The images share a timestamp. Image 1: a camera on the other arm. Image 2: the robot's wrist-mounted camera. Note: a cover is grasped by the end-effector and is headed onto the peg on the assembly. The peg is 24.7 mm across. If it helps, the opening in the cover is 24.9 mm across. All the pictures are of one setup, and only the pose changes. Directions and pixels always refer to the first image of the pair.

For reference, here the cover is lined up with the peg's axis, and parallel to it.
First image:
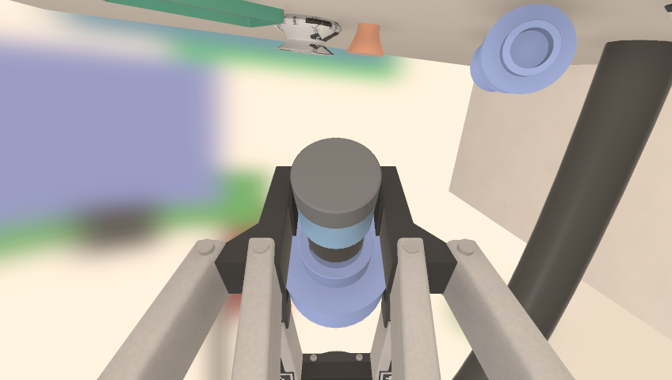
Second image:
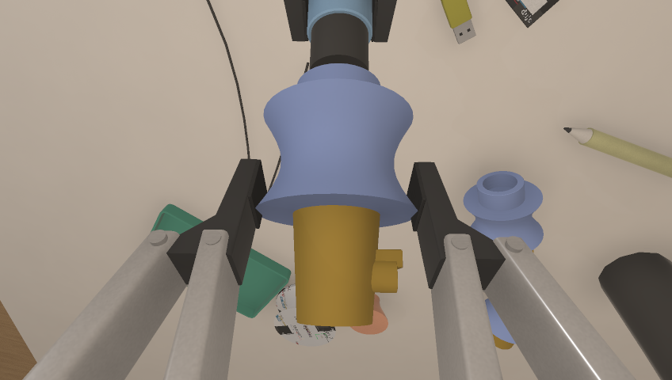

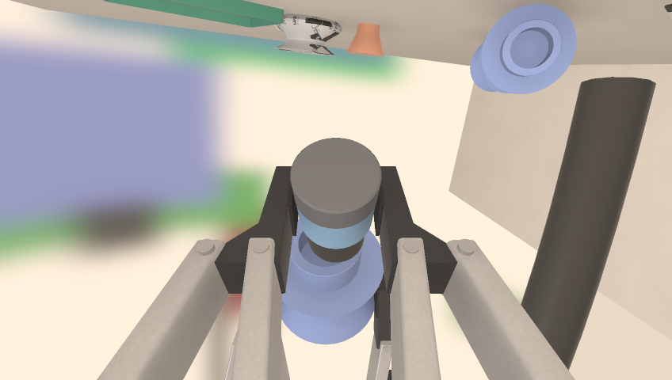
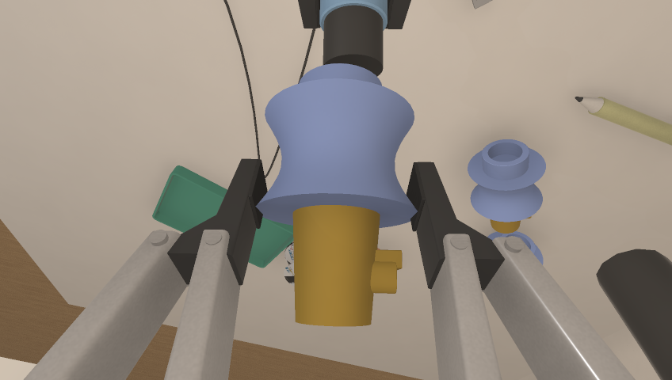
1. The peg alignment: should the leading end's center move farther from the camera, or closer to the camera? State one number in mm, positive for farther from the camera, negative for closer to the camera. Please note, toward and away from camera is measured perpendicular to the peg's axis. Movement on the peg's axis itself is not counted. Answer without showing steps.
0
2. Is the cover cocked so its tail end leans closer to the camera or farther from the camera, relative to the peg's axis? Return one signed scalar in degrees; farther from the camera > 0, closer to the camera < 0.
-10
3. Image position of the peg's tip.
(336, 235)
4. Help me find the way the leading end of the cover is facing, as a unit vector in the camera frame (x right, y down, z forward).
[0.01, -0.66, -0.75]
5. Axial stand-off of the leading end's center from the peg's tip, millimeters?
9 mm

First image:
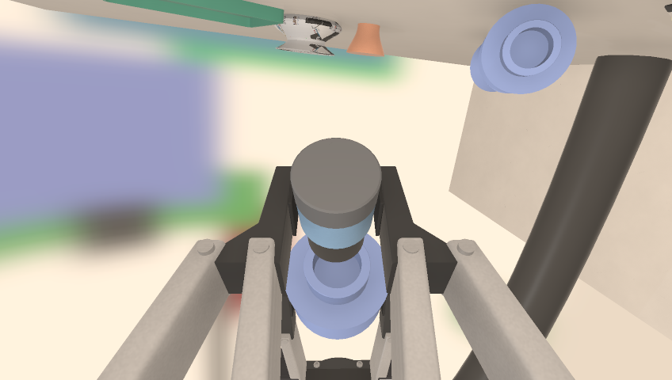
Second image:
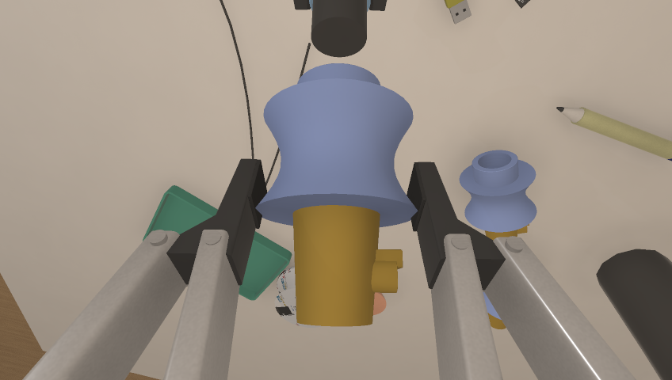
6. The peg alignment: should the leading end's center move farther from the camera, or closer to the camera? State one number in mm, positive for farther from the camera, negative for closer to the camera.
3
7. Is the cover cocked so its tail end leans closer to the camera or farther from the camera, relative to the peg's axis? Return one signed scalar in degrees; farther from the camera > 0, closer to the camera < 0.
0
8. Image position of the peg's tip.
(336, 235)
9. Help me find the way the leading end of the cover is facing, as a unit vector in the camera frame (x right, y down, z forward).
[-0.01, -0.52, -0.86]
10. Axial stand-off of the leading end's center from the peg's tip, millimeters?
28 mm

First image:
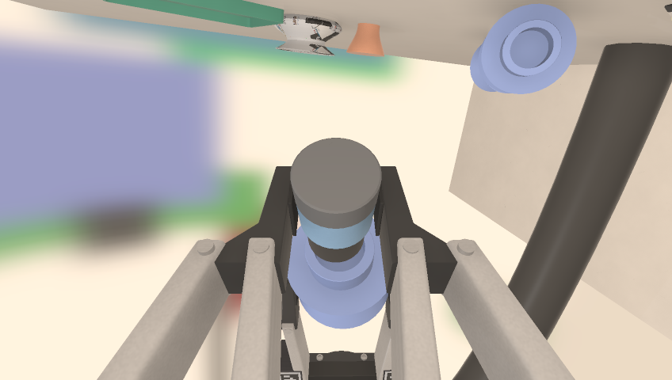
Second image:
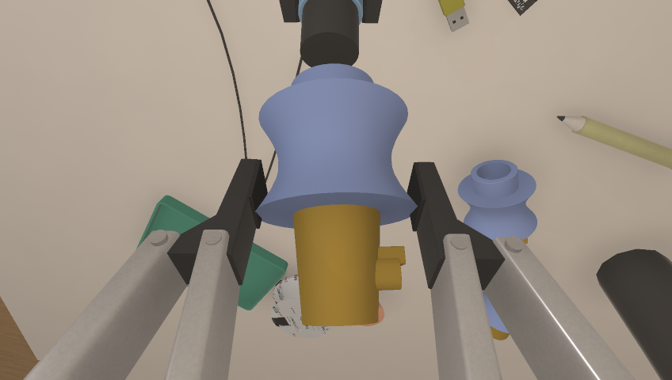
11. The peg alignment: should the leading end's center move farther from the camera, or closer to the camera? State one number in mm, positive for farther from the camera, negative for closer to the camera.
-1
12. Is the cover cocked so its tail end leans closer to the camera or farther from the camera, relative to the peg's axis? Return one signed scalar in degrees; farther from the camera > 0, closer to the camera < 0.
-1
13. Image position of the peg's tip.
(336, 235)
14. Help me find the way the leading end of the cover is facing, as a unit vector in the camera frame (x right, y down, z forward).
[-0.05, -0.53, -0.85]
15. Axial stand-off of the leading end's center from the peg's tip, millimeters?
17 mm

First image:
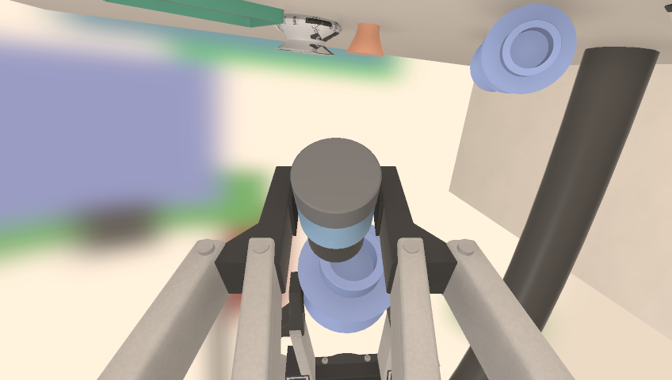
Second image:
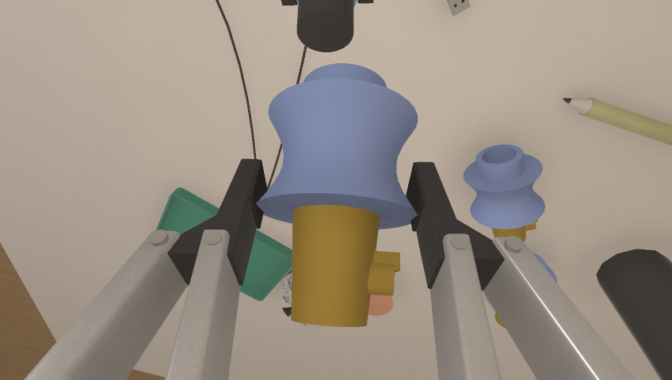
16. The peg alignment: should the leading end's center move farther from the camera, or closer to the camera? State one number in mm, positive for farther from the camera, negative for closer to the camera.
-1
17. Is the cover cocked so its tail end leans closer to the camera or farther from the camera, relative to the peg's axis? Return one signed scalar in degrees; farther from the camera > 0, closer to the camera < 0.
0
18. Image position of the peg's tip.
(336, 235)
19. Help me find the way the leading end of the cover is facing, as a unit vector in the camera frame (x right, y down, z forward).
[0.05, -0.52, -0.85]
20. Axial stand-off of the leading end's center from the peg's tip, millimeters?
28 mm

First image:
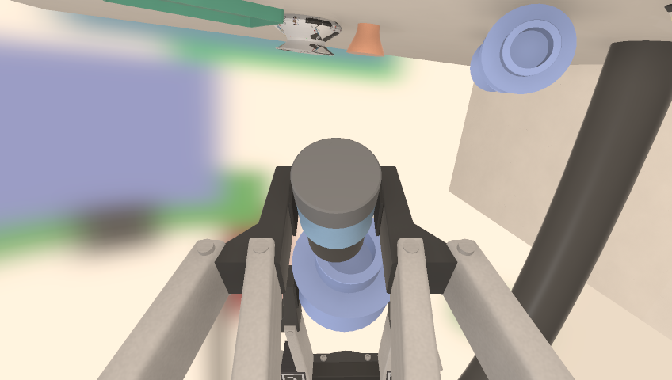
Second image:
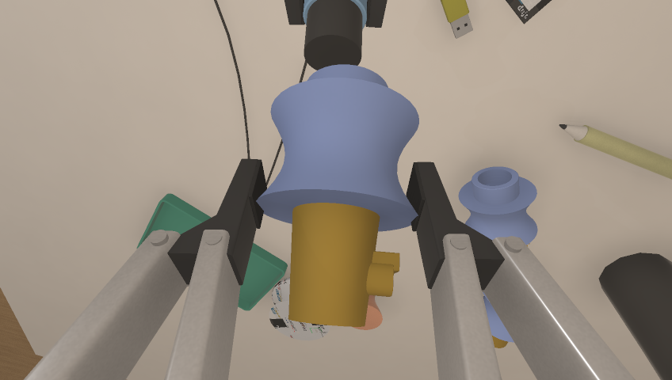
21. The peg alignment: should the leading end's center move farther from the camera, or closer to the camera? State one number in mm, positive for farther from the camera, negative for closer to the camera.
-1
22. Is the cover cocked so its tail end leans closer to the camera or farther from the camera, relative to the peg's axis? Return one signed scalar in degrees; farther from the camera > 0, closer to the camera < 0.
-1
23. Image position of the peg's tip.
(336, 235)
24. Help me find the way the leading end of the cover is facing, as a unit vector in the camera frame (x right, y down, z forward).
[0.04, -0.53, -0.85]
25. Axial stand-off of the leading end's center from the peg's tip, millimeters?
17 mm
